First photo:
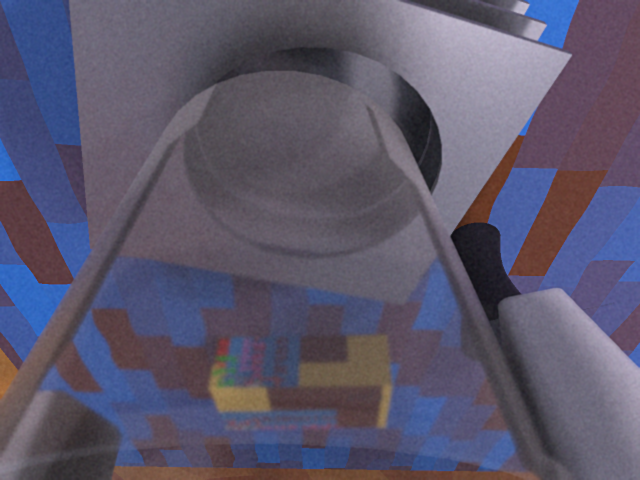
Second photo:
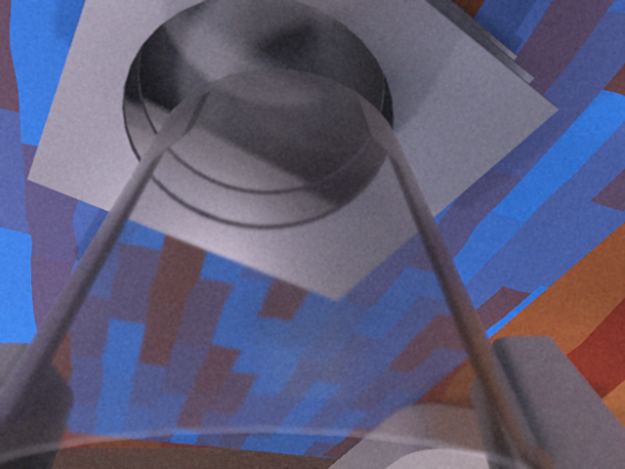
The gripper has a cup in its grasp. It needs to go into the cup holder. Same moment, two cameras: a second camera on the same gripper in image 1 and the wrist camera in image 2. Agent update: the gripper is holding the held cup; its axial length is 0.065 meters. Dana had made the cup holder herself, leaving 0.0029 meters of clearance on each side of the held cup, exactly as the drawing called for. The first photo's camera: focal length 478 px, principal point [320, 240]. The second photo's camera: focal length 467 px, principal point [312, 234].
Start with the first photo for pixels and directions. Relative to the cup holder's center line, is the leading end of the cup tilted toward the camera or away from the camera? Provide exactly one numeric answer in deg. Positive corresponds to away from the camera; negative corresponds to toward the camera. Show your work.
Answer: If it were straight, the cup would be seen about 40° from end-on
It's seen about 40° from end-on
Its back end leans 40 - 40 = 0°
So: 0
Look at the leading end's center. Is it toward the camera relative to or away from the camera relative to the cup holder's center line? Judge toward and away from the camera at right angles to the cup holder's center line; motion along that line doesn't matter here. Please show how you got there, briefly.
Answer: The first photo: leading end at [286, 191], cup holder at [313, 172]
The second photo: leading end at [279, 187], cup holder at [261, 135]
Let g be the gap along the axis, d the offset away from the first photo's camera, and s the offset to the right in the first photo
s ≈ -5.6 mm
In the first photo it looks 4.0 mm out along the axis: 0.61 g + 0.79 d + 0.03 s = 4.0
In the second photo it looks 10.4 mm out along the axis: 0.55 g - 0.81 d - 0.21 s = 10.4
Solving: g = 11.5 mm, d = -3.6 mm
So: toward
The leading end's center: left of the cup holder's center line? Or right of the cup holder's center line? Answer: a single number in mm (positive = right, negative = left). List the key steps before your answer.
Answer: Leading end at [286, 191], cup holder at [313, 172]
Gap along the axis ≈ 11.5 mm
Pushed straight in, it lands at [288, 158]
Its miss has a component of 24.8 px left
Scale that way ≈ 4.41 px/mm
Offset = 24.8 / 4.41 = 5.6 mm
So: -5.6
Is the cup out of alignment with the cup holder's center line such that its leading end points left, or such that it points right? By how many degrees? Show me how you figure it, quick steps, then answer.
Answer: Leading end at [286, 191]
50 mm back along its center line: [275, 431]
If it were straight, that would be at [268, 431]
The difference has a component of 7.1 px right
At about 7.5 px/mm, that's 7.1 / 7.5 = 0.9 mm
Its back end leans asin(0.9 / 50) = 1° that way, so its leading end points left
So: left, 1 degree
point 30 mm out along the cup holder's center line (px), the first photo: [311, 271]
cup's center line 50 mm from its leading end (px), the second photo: [268, 421]
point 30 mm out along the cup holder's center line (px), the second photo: [255, 231]
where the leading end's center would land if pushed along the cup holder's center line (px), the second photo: [280, 155]
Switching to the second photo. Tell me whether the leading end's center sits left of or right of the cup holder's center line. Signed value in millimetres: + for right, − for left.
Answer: 4.4
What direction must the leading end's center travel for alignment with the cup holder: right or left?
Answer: left
